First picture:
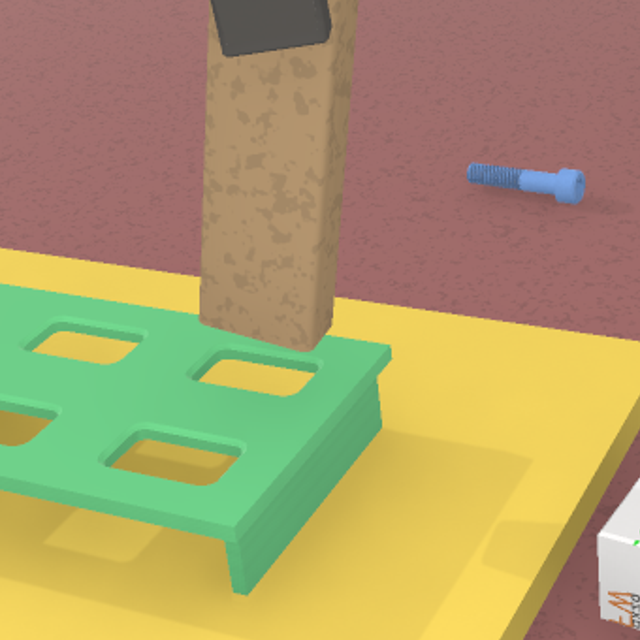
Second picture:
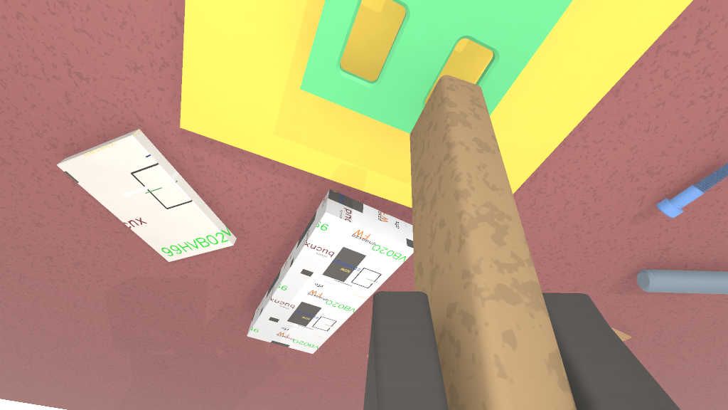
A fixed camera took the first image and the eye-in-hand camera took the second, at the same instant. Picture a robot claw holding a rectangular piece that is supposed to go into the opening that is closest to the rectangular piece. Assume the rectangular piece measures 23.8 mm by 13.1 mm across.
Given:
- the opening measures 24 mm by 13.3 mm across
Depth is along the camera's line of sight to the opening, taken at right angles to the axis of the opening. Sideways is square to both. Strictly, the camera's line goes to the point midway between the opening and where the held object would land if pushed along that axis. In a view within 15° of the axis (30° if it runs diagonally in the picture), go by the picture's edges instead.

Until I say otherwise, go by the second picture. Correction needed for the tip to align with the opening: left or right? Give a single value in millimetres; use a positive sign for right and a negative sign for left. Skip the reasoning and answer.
8.0

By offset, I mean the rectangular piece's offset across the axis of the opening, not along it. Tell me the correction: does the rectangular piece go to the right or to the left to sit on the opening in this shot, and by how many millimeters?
To the right, 8.0 millimeters

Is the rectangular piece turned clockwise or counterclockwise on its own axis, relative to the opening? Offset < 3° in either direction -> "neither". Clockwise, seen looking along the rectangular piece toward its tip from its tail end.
Counterclockwise

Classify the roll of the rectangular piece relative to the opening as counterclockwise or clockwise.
Counterclockwise

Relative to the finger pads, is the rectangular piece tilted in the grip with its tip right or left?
Right

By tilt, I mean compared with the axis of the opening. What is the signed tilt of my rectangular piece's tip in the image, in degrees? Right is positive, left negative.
7°

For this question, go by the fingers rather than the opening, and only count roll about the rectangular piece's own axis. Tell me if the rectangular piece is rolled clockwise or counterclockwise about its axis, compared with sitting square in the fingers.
Clockwise

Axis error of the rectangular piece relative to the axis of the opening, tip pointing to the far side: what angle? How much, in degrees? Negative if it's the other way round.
-7

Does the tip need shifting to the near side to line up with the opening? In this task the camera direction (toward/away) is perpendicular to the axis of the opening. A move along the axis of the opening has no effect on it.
Yes

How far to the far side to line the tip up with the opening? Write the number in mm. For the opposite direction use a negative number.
-0.7
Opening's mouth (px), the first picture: (254,368)
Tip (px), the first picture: (265,321)
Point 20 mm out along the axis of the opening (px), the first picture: (241,280)
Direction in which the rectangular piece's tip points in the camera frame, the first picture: [-0.09, 0.87, 0.49]
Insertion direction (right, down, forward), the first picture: [0.09, 0.89, 0.44]
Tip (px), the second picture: (443,115)
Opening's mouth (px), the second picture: (458,82)
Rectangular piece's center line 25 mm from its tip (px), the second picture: (451,173)
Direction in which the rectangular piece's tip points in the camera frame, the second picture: [0.07, -0.77, 0.63]
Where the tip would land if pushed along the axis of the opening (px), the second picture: (436,96)
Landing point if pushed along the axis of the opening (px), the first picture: (274,384)

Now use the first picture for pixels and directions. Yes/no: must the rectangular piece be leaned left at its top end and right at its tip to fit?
yes
